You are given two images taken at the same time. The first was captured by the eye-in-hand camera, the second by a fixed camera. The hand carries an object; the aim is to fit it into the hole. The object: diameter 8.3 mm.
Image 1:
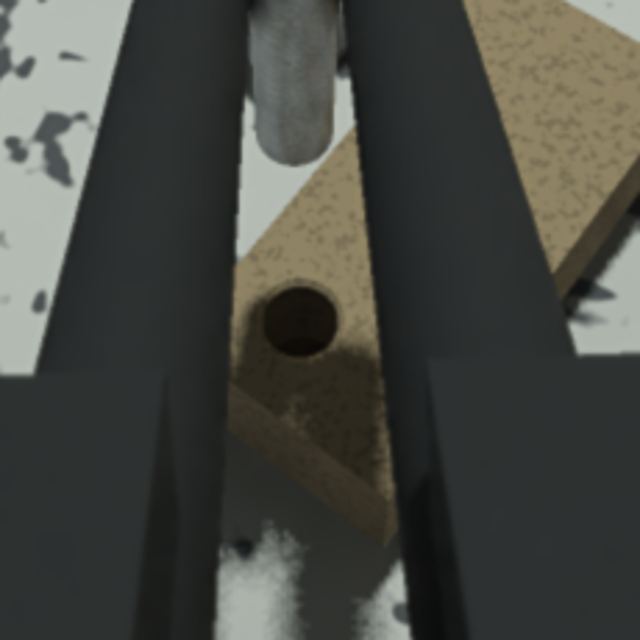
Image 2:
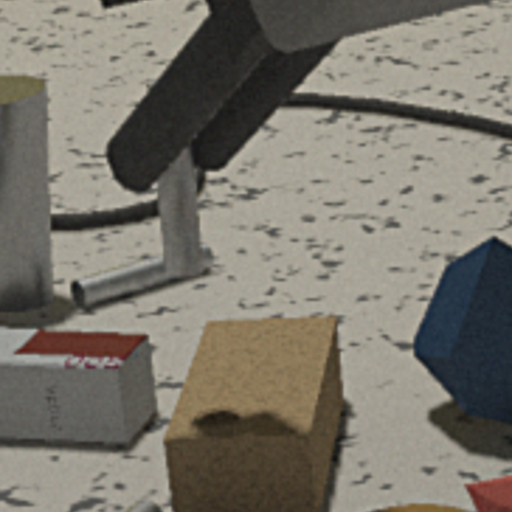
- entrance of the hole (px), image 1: [300, 319]
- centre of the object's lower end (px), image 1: [294, 131]
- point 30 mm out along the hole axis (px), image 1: [293, 208]
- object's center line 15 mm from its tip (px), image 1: [294, 57]
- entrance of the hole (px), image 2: [218, 416]
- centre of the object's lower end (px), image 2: [184, 271]
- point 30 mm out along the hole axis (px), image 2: [203, 287]
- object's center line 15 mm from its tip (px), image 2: [178, 203]
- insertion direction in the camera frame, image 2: [0.04, 0.89, 0.45]
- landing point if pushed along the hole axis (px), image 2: [200, 405]
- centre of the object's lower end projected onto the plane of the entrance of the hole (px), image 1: [300, 255]
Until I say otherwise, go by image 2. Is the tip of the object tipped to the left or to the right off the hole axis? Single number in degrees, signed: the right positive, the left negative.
-1
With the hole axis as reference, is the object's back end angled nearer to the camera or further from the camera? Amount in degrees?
1 degree further
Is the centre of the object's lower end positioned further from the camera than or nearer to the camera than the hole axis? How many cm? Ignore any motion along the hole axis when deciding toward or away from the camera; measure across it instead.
0.75 cm further
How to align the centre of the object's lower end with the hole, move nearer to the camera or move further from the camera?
nearer
